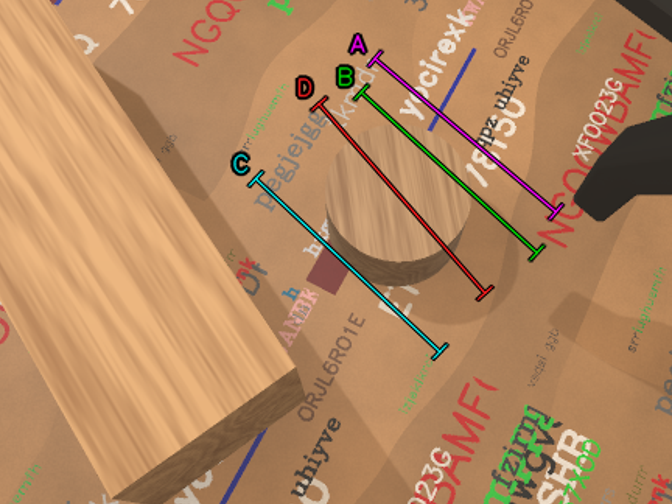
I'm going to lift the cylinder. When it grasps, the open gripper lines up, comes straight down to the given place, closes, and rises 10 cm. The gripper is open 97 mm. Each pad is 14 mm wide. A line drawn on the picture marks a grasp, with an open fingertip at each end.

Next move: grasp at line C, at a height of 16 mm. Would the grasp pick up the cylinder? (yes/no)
no
